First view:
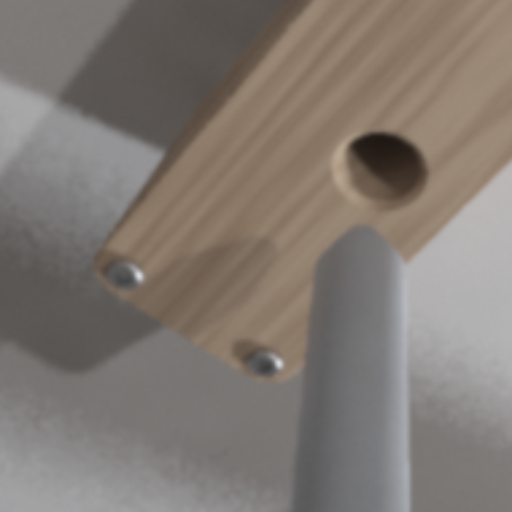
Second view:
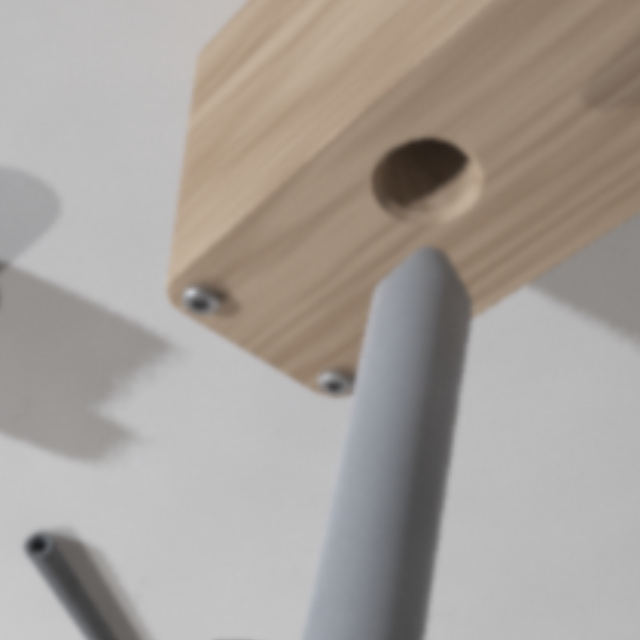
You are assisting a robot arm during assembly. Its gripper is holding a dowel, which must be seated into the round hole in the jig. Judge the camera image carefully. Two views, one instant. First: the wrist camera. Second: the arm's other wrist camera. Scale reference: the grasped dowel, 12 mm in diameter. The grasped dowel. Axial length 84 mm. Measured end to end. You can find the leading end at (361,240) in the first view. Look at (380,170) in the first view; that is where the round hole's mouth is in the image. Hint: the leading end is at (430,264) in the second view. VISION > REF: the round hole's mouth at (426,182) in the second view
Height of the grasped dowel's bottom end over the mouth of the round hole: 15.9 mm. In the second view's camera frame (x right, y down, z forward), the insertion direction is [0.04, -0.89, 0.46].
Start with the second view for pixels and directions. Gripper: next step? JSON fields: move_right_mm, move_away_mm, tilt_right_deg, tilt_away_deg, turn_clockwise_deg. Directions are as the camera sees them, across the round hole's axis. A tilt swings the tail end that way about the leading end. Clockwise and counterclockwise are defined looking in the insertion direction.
{"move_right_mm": -0.4, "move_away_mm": 1.8, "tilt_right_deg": 7, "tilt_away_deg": 4, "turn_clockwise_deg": 0}
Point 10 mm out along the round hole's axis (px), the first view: (369,206)
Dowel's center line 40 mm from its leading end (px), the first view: (351,473)
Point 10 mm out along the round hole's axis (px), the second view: (426,239)
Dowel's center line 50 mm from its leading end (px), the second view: (368,610)
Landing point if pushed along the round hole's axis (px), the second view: (429,171)
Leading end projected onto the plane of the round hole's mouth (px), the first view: (379,181)
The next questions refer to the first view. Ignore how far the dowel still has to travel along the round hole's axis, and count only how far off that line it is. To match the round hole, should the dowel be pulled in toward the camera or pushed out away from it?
Pulled in
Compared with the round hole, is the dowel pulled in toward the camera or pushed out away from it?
Pushed out
